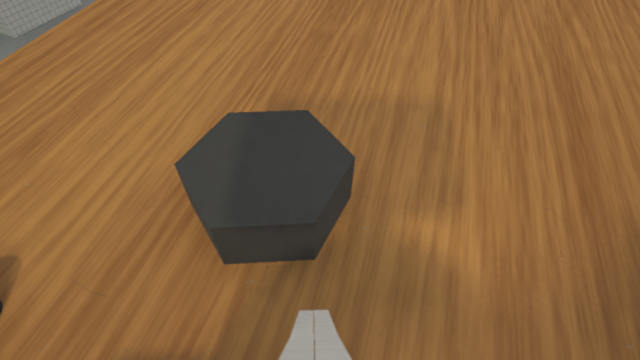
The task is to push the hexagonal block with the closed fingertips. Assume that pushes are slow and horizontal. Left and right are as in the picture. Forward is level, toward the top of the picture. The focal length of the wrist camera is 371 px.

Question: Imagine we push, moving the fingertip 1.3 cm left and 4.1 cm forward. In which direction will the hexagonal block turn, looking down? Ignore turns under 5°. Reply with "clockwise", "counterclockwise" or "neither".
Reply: neither
